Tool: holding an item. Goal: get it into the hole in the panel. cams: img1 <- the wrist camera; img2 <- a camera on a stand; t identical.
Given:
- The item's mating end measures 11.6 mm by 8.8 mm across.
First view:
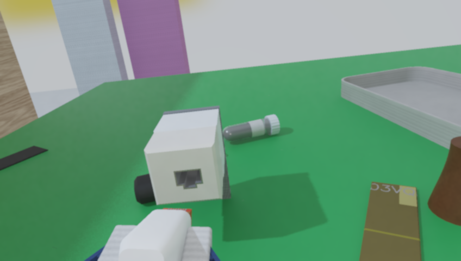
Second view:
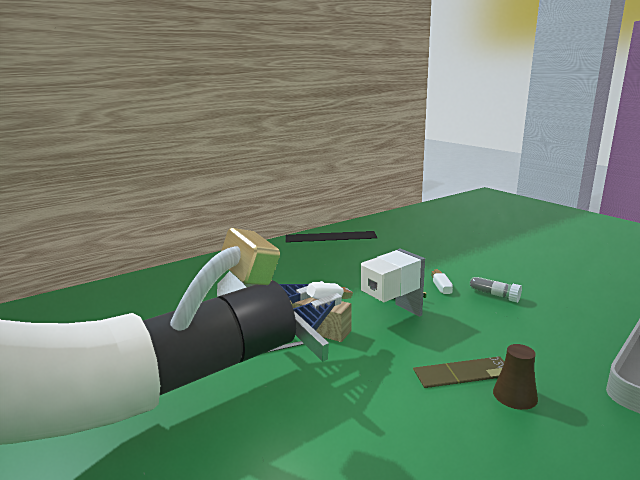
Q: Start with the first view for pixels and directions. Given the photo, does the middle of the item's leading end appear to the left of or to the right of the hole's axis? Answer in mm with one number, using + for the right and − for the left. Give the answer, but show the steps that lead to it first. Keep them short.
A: Leading end at (177, 216), hole at (188, 177)
Gap along the axis ≈ 31.5 mm
Pushed straight in, it lands at (187, 177)
Its miss has a component of 1.2 px to the left
Scale that way ≈ 1.99 px/mm
Offset = 1.2 / 1.99 = 0.6 mm
=> -0.6
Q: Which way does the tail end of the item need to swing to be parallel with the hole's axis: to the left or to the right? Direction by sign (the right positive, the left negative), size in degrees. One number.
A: +7
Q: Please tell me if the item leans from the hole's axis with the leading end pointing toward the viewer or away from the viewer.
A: Away
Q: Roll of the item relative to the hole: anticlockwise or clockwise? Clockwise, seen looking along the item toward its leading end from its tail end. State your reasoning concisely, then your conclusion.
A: Across its leading end, its midline runs from (163, 215) to (191, 216)
Matched to the hole, that would run from (163, 217) to (191, 215)
So it's rolled about 8° clockwise
=> Clockwise
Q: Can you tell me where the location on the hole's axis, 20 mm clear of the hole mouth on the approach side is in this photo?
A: (183, 199)
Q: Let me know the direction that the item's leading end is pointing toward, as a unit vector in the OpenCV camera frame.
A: [0.03, 0.00, 1.00]
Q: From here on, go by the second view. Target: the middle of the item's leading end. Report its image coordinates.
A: (348, 293)
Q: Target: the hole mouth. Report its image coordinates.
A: (372, 284)
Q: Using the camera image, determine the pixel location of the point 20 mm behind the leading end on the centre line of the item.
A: (334, 291)
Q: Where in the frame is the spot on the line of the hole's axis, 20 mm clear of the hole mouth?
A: (357, 289)
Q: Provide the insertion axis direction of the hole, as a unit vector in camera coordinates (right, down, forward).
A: [0.81, -0.22, 0.55]
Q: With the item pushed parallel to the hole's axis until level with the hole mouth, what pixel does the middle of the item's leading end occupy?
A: (372, 284)
